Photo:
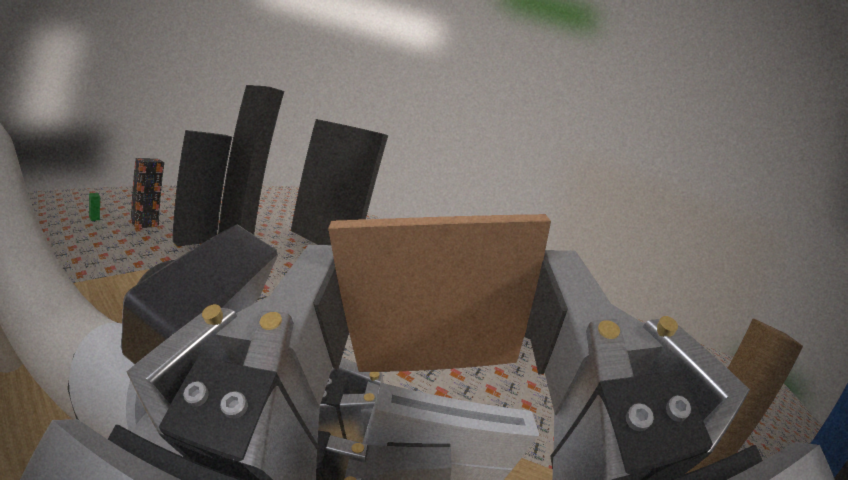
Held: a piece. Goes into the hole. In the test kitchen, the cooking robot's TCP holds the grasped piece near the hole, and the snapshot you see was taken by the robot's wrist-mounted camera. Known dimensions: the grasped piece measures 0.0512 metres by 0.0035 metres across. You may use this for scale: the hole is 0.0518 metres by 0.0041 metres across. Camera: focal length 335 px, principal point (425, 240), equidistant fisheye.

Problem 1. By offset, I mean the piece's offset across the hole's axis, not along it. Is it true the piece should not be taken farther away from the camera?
No
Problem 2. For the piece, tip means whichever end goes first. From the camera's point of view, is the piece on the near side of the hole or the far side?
The near side.
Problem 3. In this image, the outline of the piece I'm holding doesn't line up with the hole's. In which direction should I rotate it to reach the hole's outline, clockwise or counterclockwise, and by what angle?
Clockwise, 6.5°.
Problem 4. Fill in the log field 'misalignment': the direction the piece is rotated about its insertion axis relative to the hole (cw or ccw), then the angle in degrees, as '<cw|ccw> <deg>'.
ccw 6.5
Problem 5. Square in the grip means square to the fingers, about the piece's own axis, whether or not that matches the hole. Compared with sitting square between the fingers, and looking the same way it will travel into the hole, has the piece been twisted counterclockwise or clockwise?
counterclockwise
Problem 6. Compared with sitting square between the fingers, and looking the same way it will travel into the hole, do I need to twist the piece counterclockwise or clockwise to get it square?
clockwise
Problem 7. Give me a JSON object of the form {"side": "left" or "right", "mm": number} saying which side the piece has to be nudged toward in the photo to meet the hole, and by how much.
{"side": "right", "mm": 14.0}
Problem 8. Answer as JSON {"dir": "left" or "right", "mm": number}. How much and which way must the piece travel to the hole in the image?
{"dir": "right", "mm": 14.0}
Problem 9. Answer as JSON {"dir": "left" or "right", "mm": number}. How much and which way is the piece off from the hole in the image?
{"dir": "left", "mm": 14.0}
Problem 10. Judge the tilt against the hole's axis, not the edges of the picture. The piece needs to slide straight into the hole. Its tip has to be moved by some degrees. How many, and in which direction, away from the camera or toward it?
18.8 degrees, toward the camera.
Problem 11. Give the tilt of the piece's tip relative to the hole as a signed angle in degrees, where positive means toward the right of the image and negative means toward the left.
+10.4°
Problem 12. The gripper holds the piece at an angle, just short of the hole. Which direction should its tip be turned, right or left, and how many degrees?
Left, 10.4 degrees
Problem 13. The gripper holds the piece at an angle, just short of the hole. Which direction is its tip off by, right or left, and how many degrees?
Right, 10.4 degrees
